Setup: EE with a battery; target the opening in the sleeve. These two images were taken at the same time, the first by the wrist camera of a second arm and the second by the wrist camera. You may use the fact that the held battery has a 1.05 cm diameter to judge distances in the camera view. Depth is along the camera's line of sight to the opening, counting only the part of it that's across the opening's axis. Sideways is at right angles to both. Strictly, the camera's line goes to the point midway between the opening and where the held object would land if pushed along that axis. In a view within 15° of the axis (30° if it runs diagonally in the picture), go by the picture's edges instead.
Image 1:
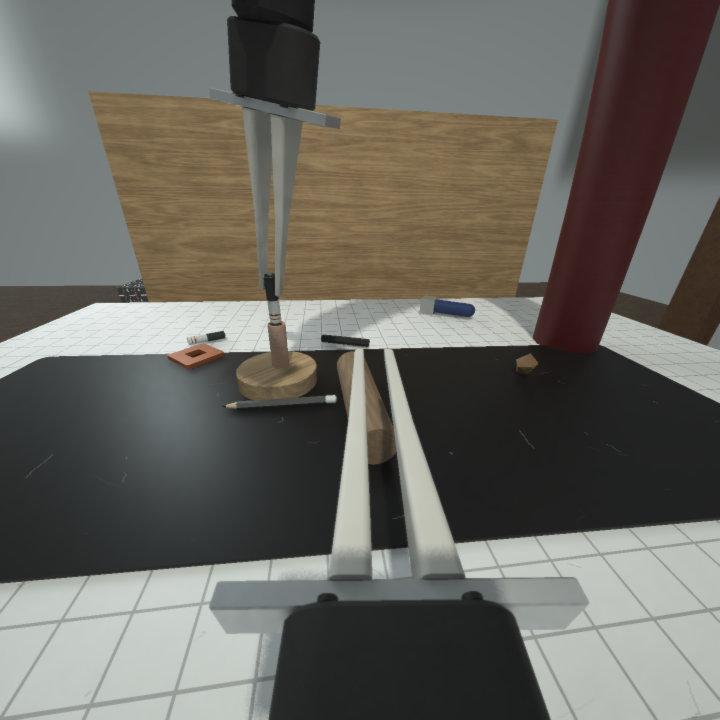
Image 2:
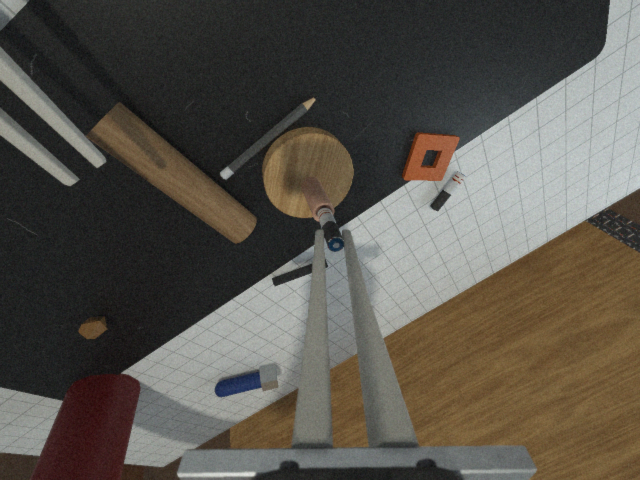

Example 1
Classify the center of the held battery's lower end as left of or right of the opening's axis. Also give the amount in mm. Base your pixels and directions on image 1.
Left, 0.2 mm

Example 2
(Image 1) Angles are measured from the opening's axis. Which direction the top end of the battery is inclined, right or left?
It is inclined to the left.

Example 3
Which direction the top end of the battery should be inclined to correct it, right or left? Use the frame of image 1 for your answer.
It should be inclined to the right.

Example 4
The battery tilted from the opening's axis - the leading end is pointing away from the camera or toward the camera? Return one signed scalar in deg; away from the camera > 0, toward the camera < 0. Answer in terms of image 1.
10

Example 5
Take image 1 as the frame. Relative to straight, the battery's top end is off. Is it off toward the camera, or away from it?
toward

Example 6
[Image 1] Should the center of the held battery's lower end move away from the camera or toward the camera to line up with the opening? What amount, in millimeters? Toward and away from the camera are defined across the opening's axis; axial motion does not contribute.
Away, 0.2 mm
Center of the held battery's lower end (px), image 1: [275, 320]
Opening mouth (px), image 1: [276, 323]
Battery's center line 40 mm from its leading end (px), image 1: [270, 279]
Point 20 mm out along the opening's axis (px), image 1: [274, 302]
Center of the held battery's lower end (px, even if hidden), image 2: [324, 214]
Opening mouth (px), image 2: [323, 212]
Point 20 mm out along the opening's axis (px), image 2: [331, 228]
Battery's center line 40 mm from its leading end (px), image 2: [334, 241]
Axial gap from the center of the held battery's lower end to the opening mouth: 2.8 mm
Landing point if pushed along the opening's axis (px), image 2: [323, 212]
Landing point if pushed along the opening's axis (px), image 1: [276, 323]

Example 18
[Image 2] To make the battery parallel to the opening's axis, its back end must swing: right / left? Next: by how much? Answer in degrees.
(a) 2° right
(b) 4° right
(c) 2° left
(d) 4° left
a
